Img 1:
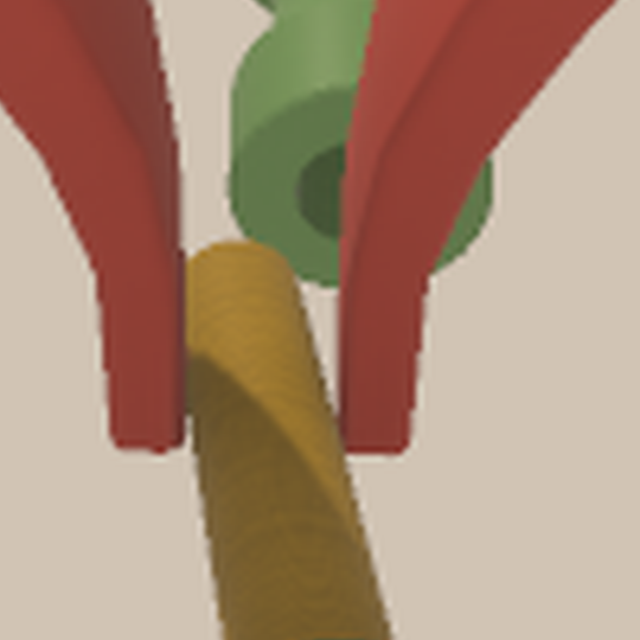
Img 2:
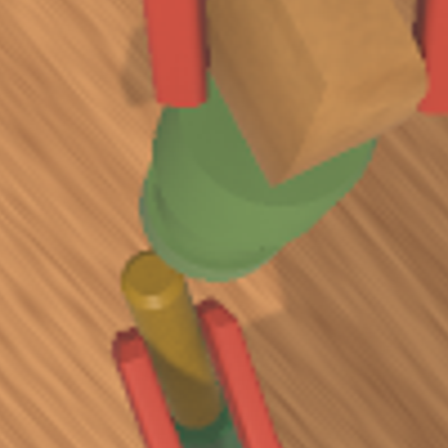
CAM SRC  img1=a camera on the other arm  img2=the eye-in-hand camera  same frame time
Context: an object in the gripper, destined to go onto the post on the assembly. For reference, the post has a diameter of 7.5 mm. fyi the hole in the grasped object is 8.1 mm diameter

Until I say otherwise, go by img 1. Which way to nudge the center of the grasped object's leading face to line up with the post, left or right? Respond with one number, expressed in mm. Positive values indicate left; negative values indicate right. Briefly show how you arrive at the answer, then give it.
Leading end at x=361, y=193, post at x=234, y=292
Gap along the axis ≈ 13.2 mm
Pushed straight on, it lands at x=389, y=274
Its miss has a component of 154.5 px right
Scale that way ≈ 17.53 px/mm
Offset = 154.5 / 17.53 = 8.8 mm
Final answer: 8.8
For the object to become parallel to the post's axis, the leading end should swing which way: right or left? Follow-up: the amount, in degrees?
9° right
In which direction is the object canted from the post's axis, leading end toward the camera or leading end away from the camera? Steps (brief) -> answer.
Leading end at x=361, y=193
20 mm back along its center line: x=354, y=13
If it were straight, that would be at x=324, y=91
The difference has a component of 72.7 px toward the camera
At about 13.88 px/mm, that's 72.7 / 13.88 = 5.2 mm
Its tail end leans asin(5.2 / 20) = 15° that way, so its leading end points away from the camera
Final answer: Away
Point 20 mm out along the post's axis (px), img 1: x=208, y=173
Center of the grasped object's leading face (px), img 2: x=214, y=207
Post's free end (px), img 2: x=150, y=275
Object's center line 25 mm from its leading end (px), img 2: x=241, y=165
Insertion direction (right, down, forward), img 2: [0.14, 0.22, 0.97]
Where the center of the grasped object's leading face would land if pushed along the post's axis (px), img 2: x=225, y=252
